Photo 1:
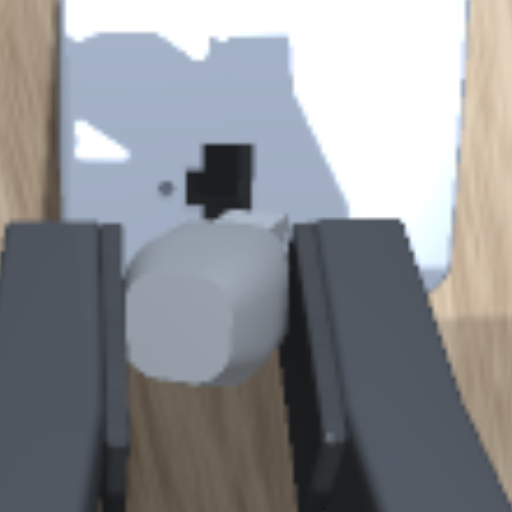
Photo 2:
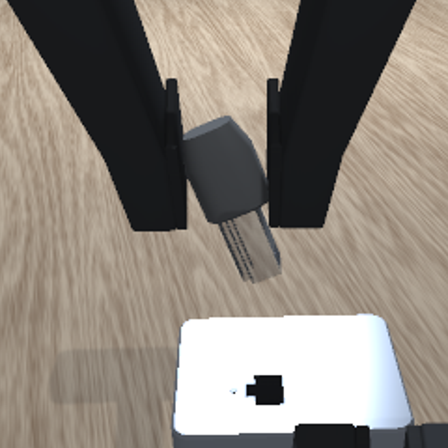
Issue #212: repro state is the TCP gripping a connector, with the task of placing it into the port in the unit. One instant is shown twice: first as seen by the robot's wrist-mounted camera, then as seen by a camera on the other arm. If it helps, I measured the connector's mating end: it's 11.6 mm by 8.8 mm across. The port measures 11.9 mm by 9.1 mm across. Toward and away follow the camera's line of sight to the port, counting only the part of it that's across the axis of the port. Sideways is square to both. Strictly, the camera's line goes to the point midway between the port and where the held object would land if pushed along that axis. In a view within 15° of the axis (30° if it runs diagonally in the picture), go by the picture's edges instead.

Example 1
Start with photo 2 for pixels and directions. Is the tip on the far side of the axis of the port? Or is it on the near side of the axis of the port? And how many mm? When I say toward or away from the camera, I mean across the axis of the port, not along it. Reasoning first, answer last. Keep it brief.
Photo 2: tip at [267, 269], port at [269, 389]
Photo 1: tip at [258, 261], port at [227, 187]
Let g be the gap along the axis, d the offset away from photo 2's camera, and s the offset to the right in photo 2
s ≈ -0.1 mm
In photo 2 it looks 26.2 mm out along the axis: 0.8 g + 0.6 d = 26.2
In photo 1 it looks 9.2 mm out along the axis: 0.31 g - 0.87 d + 0.38 s = 9.2
Solving: g = 32.1 mm, d = 0.8 mm
So: 0.8 mm to the far side
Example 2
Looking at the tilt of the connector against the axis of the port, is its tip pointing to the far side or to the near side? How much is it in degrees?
8° to the near side
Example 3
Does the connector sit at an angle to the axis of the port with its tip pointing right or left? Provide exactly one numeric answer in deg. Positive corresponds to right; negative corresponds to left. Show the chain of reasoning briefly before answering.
Tip at [267, 269]
30 mm back along its center line: [211, 138]
If it were straight, that would be at [265, 133]
The difference has a component of 55.2 px left
At about 5.05 px/mm, that's 55.2 / 5.05 = 10.9 mm
Its tail end leans asin(10.9 / 30) = 21° that way, so its tip points right
So: 21
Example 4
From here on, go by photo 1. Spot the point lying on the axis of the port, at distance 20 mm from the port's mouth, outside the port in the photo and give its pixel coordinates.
[245, 233]
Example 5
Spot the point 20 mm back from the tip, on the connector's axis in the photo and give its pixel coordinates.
[212, 299]
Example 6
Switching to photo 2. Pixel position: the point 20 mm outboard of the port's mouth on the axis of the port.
[268, 319]
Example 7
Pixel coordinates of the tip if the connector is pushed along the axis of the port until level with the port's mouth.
[268, 388]
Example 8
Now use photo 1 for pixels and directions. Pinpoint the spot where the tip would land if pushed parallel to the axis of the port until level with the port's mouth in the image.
[227, 182]
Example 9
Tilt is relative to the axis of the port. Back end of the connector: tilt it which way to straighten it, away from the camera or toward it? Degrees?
Away from the camera, 16°
